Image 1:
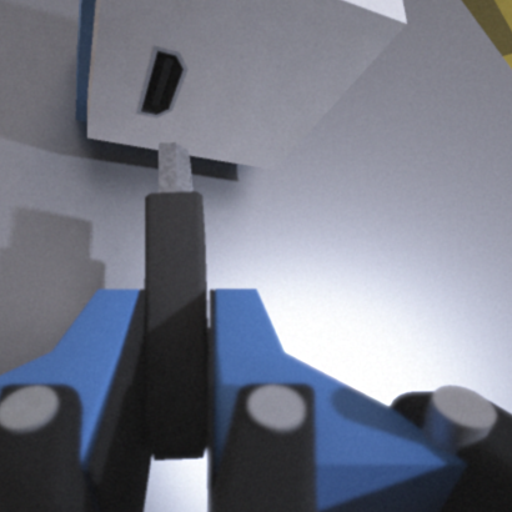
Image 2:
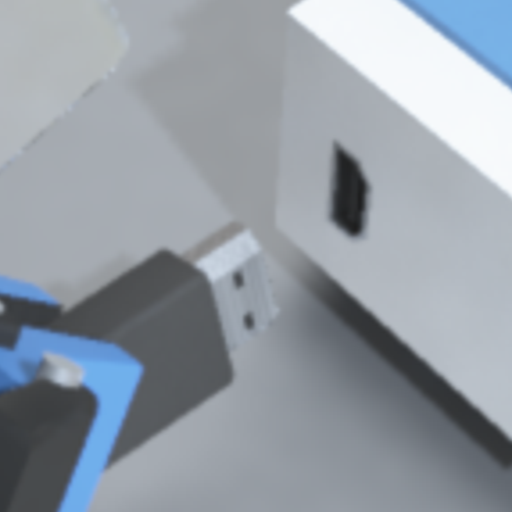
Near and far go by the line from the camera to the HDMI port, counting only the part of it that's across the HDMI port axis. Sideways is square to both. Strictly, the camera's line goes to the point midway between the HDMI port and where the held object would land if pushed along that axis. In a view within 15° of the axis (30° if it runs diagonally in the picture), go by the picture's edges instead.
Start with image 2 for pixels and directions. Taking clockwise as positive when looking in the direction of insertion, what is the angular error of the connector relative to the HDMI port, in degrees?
-21°

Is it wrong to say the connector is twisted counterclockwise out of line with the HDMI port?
No

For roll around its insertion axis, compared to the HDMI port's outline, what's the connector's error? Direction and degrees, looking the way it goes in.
Counterclockwise 21°

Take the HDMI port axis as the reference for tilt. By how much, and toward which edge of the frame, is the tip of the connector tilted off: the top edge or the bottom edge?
2° toward the bottom edge

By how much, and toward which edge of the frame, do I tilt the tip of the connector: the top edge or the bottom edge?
2° toward the top edge

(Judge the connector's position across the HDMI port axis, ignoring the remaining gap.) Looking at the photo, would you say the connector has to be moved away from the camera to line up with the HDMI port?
Yes

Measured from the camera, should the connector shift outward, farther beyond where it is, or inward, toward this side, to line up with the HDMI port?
Outward

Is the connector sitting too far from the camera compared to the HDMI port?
No

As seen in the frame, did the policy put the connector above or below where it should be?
Below

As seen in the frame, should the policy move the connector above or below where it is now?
Above

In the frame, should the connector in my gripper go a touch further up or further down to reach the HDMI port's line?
up
